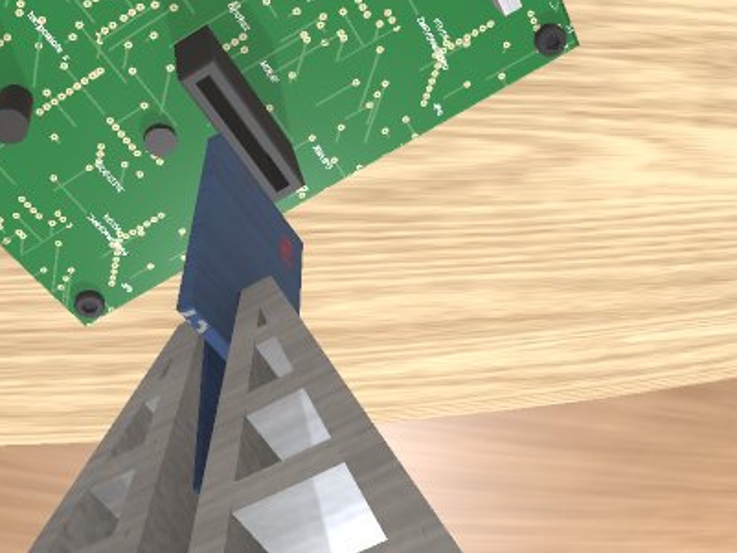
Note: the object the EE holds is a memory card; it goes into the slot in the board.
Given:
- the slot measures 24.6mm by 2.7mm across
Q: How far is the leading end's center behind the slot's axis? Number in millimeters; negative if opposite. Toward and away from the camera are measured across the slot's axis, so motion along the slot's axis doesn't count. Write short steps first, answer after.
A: Leading end at (258, 192), slot at (245, 136)
Gap along the axis ≈ 12.1 mm
Pushed straight in, it lands at (248, 150)
Its miss has a component of 14.5 px away from the viewer
Scale that way ≈ 5.38 px/mm
Offset = 14.5 / 5.38 = 2.7 mm
Final answer: 2.7
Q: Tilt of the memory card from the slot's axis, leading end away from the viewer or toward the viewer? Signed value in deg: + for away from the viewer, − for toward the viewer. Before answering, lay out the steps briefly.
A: Leading end at (258, 192)
10 mm back along its center line: (253, 239)
If it were straight, that would be at (268, 232)
The difference has a component of 4.7 px away from the viewer
At about 5.73 px/mm, that's 4.7 / 5.73 = 0.8 mm
Its rear end leans asin(0.8 / 10) = 5° that way, so its leading end points toward the viewer
Final answer: -5
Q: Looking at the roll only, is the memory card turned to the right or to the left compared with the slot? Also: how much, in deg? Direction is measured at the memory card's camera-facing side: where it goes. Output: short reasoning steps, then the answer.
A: Across its leading end, its midline runs from (252, 194) to (264, 189)
Matched to the slot, that would run from (252, 194) to (264, 189)
So it's rolled about 0°
Final answer: 0 degrees
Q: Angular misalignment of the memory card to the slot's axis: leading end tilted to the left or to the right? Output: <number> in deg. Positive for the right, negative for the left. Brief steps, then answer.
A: Leading end at (258, 192)
10 mm back along its center line: (253, 239)
If it were straight, that would be at (268, 232)
The difference has a component of 16.3 px to the left
At about 7.25 px/mm, that's 16.3 / 7.25 = 2.2 mm
Its rear end leans asin(2.2 / 10) = 13° that way, so its leading end points to the right
Final answer: 13
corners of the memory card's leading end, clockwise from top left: (208, 137), (221, 131), (303, 242), (291, 246)
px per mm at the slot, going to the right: 6.3
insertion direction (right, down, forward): [-0.13, -0.60, 0.79]
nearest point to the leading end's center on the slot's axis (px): (255, 177)
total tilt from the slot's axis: 14 degrees
